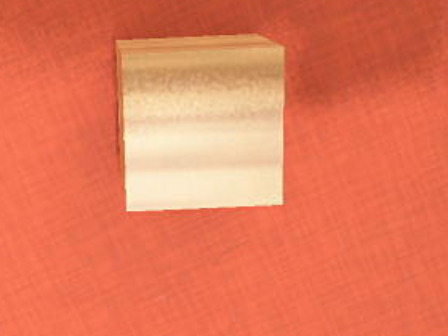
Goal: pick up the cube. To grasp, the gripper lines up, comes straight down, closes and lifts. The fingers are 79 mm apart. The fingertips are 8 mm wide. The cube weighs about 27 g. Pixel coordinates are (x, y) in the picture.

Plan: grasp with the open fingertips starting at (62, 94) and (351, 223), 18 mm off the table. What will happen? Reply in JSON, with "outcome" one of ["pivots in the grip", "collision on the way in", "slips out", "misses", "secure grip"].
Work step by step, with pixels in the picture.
Way in: clear.
The fingers overlap it by 18 mm from their tips.
Width at the pads: 41 mm
Once gripped, the pads press on it about 10° from head-on.
Weight: about 27 g
Center of mass: (194, 118), 9 mm horizontally from the middle of where it's gripped
The pads can hold that.
Answer: {"outcome": "secure grip"}
